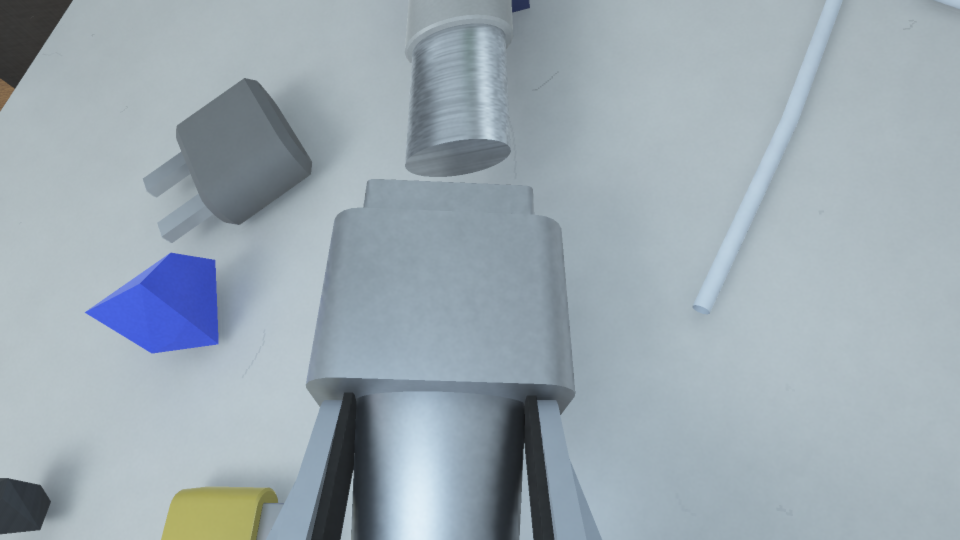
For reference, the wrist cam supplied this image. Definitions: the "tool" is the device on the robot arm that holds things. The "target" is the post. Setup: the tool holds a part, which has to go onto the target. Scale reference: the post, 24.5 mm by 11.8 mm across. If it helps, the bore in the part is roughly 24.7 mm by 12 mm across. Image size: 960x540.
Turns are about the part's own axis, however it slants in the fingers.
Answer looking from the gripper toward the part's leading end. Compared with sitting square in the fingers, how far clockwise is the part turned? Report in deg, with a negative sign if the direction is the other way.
3
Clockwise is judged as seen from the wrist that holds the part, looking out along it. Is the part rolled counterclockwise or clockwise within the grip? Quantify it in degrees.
Clockwise, 3 degrees
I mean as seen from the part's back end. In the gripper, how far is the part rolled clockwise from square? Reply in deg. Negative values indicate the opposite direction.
3
